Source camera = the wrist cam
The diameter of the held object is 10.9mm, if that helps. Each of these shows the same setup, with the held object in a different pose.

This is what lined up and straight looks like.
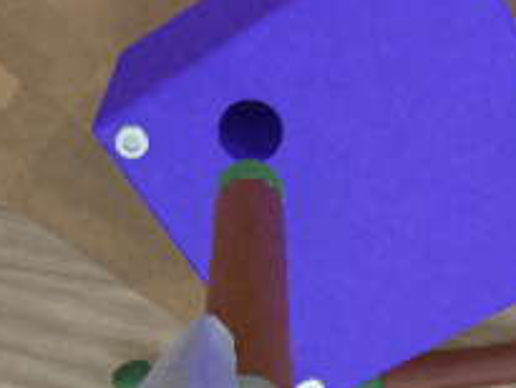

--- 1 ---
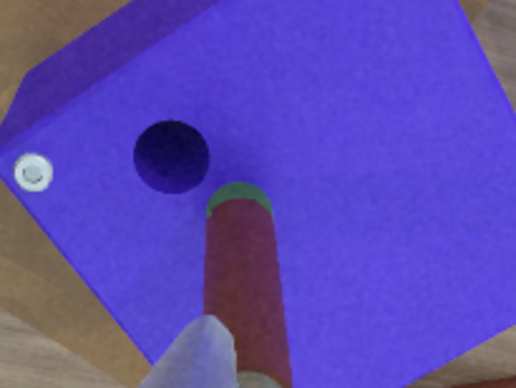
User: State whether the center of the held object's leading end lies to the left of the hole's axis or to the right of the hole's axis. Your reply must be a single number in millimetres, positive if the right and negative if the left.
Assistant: +10.5
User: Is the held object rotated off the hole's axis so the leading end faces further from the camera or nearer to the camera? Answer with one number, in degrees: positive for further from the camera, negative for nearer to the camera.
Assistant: +2
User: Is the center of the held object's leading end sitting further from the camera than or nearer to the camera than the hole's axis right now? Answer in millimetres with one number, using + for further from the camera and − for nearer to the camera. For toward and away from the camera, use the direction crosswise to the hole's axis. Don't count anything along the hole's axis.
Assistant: +9.4
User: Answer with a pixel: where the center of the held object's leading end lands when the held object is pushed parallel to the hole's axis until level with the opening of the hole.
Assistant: (239, 211)

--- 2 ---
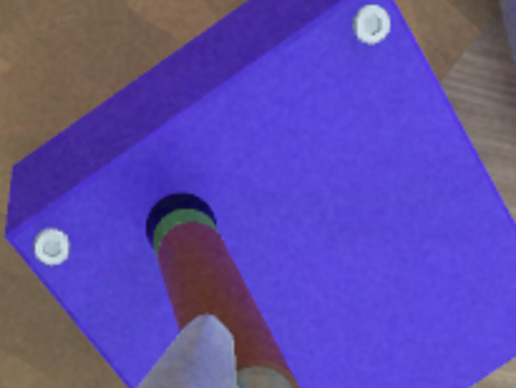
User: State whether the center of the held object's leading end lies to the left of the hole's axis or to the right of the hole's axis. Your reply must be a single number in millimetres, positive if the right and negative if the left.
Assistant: -0.1
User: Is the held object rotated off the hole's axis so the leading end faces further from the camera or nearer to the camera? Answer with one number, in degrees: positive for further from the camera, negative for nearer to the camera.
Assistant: 0
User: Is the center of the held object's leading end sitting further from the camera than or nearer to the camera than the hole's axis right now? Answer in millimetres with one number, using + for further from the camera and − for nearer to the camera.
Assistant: -0.1
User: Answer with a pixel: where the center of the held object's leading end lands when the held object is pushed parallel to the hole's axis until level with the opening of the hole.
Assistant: (180, 227)
